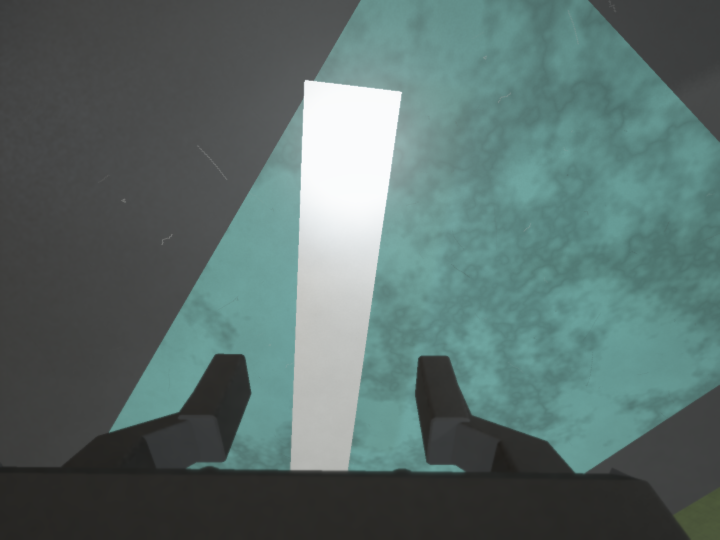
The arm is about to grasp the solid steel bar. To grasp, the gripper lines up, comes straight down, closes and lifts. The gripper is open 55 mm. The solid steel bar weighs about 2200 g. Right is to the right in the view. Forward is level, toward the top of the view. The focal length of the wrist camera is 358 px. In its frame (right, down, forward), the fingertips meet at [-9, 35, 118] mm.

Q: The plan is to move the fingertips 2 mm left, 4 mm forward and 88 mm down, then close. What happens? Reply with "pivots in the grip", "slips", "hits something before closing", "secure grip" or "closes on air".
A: pivots in the grip

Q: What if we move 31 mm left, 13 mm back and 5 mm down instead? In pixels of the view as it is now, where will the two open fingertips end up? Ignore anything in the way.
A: [171, 393] and [325, 394]

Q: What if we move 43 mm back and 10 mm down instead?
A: [270, 439] and [405, 440]

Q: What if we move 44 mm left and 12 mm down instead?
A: [136, 351] and [288, 352]

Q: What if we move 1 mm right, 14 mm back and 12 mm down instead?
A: [267, 380] and [413, 381]

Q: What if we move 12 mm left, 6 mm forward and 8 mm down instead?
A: [216, 346] and [377, 347]

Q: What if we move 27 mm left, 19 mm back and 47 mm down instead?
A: [226, 335] and [343, 336]

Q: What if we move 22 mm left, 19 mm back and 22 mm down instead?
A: [217, 372] and [351, 373]

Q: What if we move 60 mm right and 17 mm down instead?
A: [424, 344] and [574, 345]
